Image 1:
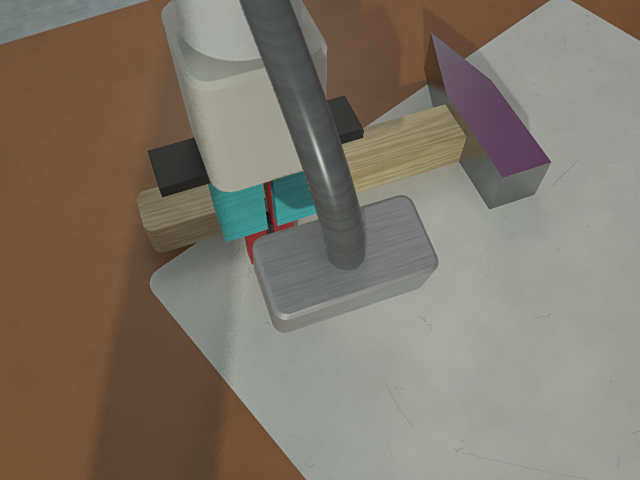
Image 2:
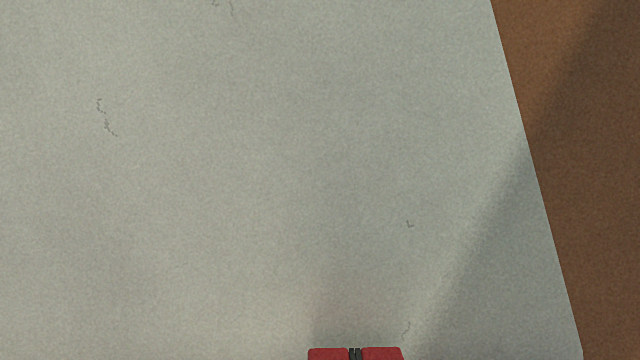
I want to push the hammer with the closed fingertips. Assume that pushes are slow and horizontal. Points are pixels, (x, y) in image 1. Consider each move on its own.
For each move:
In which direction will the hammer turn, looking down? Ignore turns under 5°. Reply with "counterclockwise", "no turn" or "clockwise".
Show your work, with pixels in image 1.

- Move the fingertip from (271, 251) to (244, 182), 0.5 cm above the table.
Center of mass: (463, 131)
Looking along the push, its line passes 13.4 cm left of the center of mass.
Pushing on the left turns it clockwise.
Answer: clockwise

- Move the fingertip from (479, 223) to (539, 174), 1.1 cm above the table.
Center of mass: (463, 131)
Looking along the push, its line passes 5.0 cm right of the center of mass.
Pushing on the right turns it counterclockwise.
Answer: counterclockwise

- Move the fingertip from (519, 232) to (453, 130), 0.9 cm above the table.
Center of mass: (463, 131)
Looking along the push, its line passes 0.1 cm left of the center of mass.
That leaves almost no lever to turn it.
Answer: no turn
